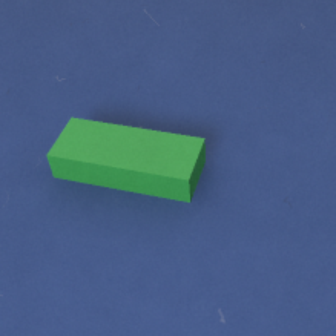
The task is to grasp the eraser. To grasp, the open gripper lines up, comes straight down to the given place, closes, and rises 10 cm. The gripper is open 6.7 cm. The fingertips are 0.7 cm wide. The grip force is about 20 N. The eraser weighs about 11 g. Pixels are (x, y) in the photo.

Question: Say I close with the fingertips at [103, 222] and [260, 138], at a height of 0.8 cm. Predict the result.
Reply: It slips out as the fingers close.
